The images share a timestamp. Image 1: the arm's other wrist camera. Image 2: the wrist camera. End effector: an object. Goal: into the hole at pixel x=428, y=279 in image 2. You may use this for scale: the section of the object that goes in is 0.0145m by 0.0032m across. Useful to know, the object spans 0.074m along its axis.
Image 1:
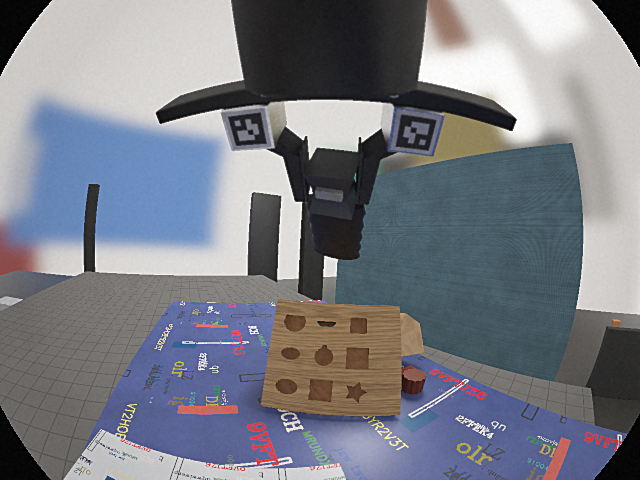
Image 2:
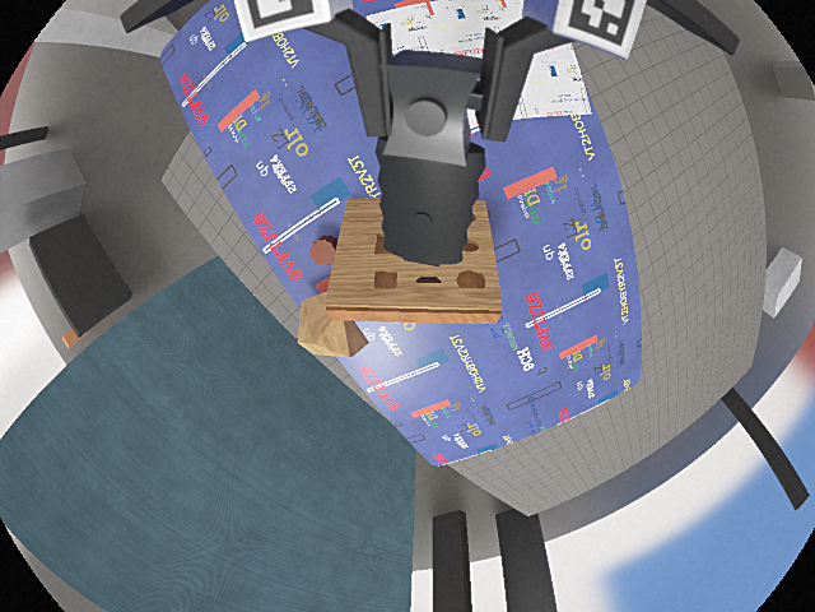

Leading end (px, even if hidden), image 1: (336, 255)
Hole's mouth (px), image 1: (326, 324)
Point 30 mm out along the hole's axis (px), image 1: (325, 313)
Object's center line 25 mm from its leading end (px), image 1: (335, 233)
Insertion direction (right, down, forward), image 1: [0.03, 0.59, 0.81]
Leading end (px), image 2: (421, 260)
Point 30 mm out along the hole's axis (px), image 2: (430, 250)
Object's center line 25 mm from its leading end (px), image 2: (425, 213)
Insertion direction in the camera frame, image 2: [0.01, 0.45, 0.89]
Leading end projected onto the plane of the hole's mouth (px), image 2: (419, 323)
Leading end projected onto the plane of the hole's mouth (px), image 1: (335, 292)
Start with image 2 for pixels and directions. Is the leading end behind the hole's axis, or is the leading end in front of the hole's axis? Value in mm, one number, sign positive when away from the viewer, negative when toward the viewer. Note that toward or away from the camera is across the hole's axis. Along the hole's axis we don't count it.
-30
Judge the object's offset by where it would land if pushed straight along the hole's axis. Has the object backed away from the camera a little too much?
No
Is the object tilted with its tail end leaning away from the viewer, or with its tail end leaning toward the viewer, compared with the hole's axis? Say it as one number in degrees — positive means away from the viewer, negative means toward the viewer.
2
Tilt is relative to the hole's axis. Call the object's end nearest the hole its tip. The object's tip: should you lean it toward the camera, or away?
away
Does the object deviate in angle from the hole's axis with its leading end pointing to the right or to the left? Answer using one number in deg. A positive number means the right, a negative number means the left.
-2
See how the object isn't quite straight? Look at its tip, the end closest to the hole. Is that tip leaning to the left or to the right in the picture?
Left
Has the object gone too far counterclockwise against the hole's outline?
No
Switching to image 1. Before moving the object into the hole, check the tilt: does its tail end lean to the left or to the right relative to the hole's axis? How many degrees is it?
2 deg left
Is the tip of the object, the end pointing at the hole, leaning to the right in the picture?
Yes
